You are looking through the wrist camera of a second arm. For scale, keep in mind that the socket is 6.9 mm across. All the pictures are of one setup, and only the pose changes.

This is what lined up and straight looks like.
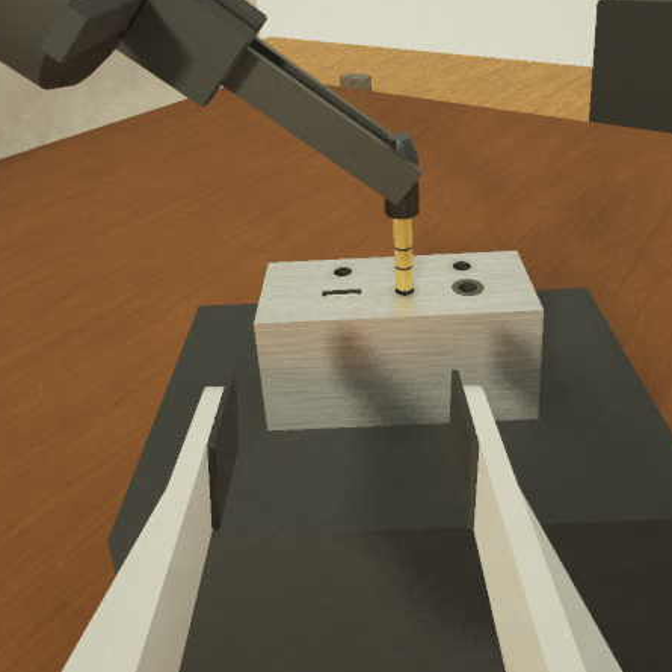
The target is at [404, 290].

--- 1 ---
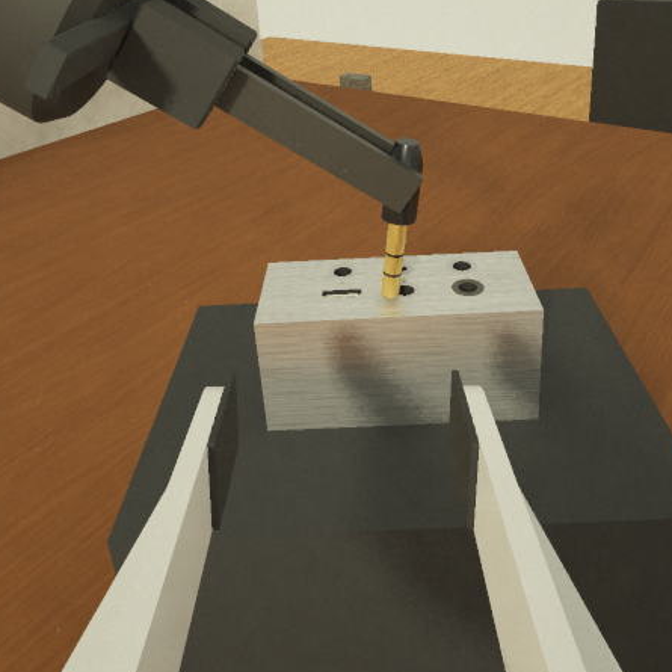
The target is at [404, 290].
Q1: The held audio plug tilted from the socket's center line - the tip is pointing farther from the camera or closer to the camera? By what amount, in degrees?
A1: closer, 1 deg
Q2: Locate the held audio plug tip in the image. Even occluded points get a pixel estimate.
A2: [389, 295]
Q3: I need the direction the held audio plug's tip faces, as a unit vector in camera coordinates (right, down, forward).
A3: [-0.09, 0.94, 0.34]
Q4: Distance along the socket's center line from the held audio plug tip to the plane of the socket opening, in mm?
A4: 0 mm

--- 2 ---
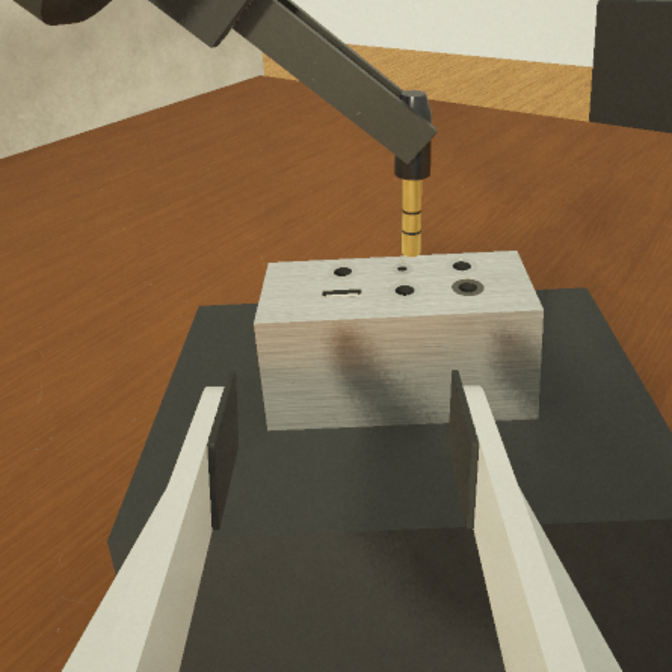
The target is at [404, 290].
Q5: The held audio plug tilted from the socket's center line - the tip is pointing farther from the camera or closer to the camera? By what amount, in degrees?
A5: 0 deg
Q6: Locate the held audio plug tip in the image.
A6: [411, 254]
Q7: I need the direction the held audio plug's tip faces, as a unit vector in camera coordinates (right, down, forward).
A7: [0.01, 0.93, 0.36]
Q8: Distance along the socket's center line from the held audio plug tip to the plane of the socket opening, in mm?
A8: 16 mm

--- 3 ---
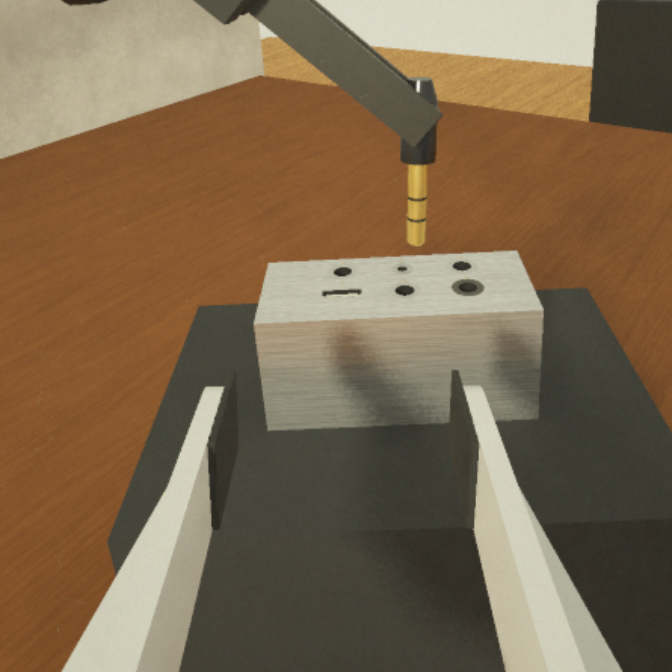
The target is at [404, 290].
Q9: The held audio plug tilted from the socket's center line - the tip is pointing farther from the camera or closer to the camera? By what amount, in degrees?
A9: closer, 4 deg
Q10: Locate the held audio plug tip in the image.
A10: [416, 243]
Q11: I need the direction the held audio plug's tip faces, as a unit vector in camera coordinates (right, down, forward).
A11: [0.00, 0.95, 0.30]
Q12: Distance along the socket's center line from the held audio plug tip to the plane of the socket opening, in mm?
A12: 19 mm

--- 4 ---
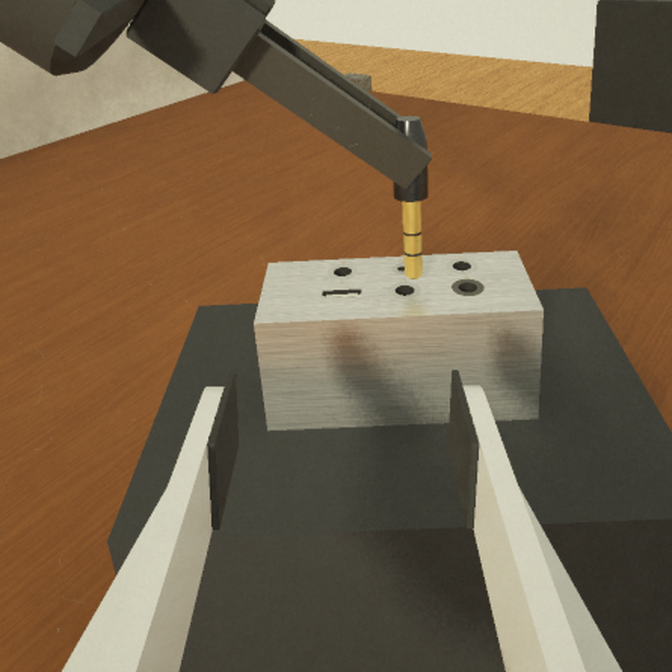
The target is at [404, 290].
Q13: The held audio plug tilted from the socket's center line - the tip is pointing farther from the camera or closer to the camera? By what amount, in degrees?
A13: closer, 4 deg
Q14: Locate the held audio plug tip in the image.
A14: [413, 276]
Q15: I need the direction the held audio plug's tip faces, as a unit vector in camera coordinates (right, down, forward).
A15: [0.06, 0.96, 0.29]
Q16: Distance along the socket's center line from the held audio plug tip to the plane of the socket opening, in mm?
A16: 6 mm

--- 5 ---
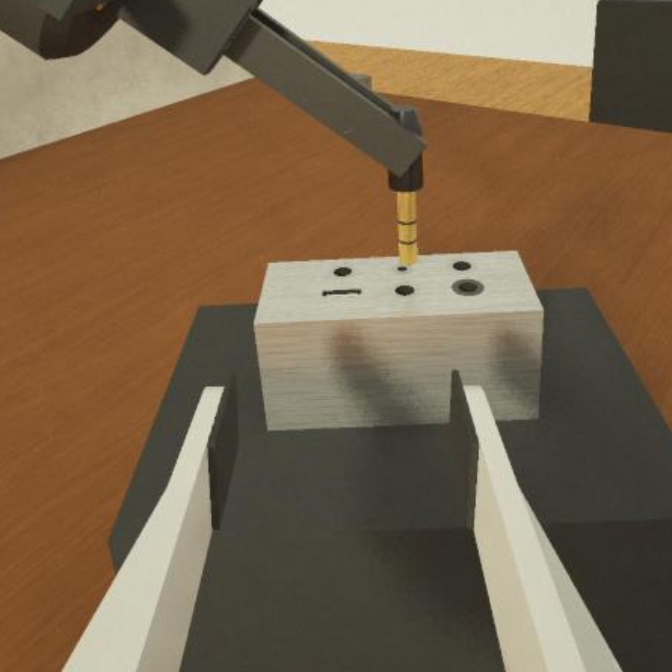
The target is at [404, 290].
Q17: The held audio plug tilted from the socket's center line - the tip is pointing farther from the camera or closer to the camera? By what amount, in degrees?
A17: farther, 1 deg
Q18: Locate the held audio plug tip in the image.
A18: [408, 262]
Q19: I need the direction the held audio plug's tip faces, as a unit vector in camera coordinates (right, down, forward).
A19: [0.06, 0.92, 0.38]
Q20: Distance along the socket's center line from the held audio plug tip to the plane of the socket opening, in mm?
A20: 10 mm

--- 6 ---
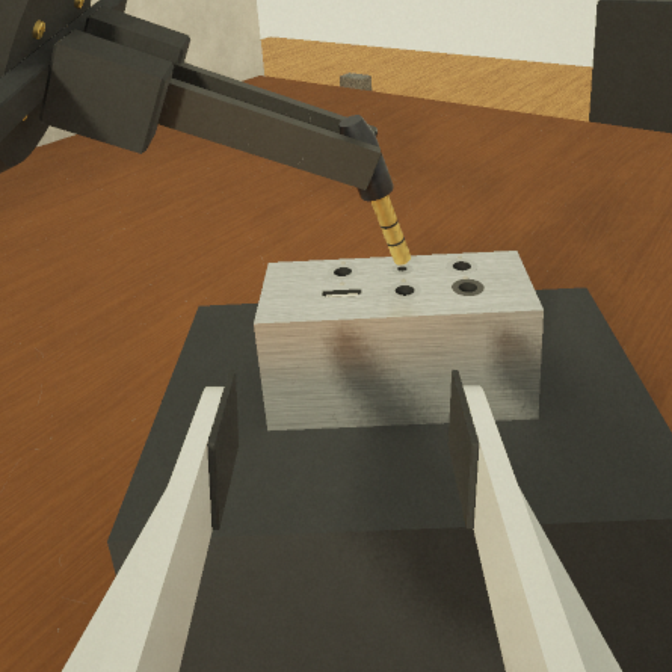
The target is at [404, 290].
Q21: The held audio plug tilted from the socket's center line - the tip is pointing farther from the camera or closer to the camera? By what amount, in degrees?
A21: farther, 7 deg
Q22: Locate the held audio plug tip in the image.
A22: [403, 261]
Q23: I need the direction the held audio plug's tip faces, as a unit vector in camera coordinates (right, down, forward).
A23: [0.32, 0.84, 0.43]
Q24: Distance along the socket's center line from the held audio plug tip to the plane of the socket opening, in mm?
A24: 11 mm

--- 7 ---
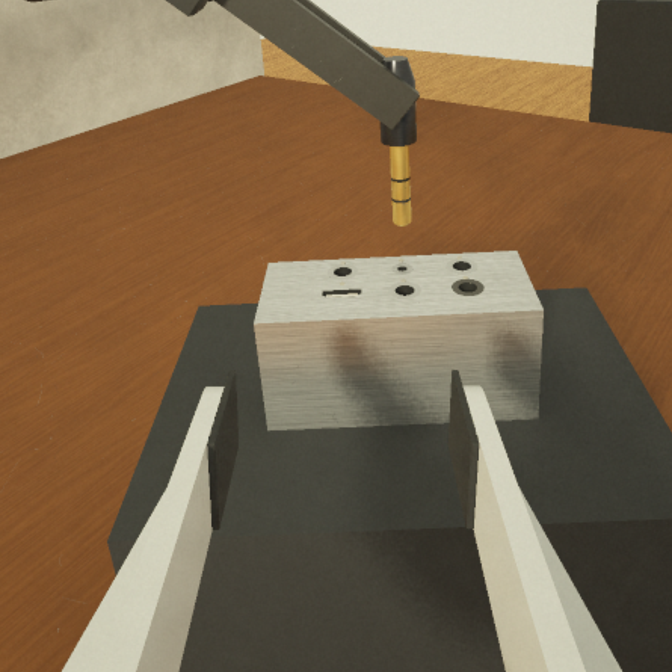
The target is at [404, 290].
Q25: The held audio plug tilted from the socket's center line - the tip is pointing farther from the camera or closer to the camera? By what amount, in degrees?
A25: 0 deg
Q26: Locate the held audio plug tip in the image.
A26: [402, 223]
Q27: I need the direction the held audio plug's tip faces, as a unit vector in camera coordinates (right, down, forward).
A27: [0.06, 0.93, 0.36]
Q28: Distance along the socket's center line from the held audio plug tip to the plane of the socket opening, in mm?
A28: 26 mm
